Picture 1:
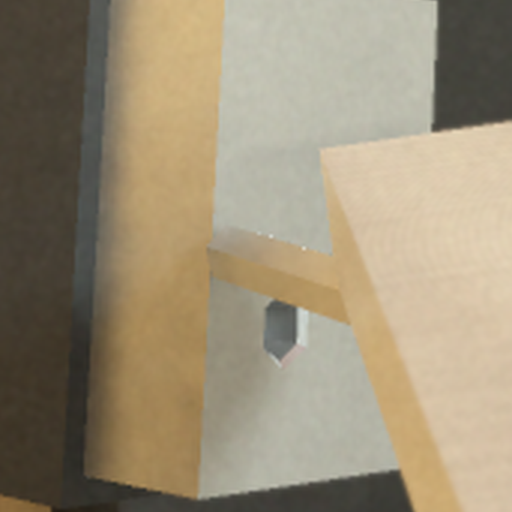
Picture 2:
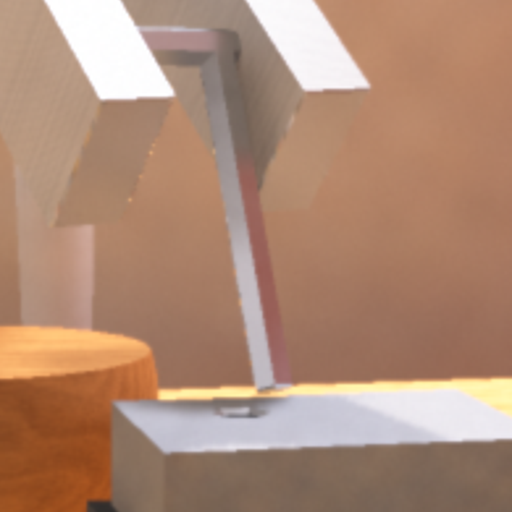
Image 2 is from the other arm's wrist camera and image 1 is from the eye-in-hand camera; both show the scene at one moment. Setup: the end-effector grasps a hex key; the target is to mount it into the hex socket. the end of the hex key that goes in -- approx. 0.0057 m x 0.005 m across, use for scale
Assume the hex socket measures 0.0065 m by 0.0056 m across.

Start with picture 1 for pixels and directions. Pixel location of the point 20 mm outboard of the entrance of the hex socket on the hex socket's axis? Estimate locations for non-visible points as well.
(465, 351)

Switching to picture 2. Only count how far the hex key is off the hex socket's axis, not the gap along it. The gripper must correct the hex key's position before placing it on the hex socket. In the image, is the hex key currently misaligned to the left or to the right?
To the right

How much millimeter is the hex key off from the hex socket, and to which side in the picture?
4.5 mm to the right

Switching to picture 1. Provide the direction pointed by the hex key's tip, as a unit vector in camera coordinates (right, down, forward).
[-0.46, -0.07, 0.89]

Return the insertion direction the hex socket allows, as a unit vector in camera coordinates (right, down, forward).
[-0.75, 0.00, 0.66]

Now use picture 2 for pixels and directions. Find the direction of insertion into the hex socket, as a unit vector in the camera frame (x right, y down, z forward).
[0.00, 0.99, 0.10]

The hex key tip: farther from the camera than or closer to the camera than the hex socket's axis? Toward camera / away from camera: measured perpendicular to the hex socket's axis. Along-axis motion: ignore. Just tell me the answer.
Farther

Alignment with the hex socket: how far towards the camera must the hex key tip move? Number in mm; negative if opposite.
+12.1

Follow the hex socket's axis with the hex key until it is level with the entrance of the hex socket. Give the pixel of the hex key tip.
(274, 397)

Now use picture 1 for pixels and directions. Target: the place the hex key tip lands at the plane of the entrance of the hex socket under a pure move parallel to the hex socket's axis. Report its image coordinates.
(221, 252)

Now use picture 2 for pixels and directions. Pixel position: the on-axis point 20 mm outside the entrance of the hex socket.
(241, 262)

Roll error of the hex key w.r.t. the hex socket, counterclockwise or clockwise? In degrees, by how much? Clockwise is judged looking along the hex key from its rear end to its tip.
Counterclockwise, 19 deg

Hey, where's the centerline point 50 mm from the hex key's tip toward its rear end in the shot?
(214, 47)

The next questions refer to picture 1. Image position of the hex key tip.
(229, 253)

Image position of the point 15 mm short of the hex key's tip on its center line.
(319, 282)

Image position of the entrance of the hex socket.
(286, 327)

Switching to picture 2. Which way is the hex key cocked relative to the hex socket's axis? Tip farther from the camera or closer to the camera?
Closer

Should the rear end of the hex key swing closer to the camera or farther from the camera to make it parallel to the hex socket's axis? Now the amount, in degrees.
Closer, 19 deg

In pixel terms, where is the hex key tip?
(274, 390)

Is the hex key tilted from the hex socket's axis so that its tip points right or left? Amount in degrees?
Right, 10 deg

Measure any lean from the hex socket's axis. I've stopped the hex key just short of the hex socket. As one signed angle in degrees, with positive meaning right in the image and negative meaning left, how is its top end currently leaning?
-10°

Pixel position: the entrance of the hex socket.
(241, 413)

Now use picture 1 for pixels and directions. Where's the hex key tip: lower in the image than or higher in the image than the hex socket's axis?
Higher
